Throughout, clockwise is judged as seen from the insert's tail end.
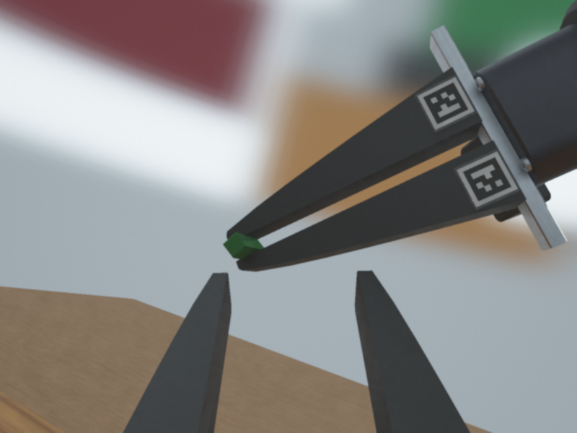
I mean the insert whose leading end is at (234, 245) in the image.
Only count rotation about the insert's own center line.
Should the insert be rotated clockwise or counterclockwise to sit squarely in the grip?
Counterclockwise

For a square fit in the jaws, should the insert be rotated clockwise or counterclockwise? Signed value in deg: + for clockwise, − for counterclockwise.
-17
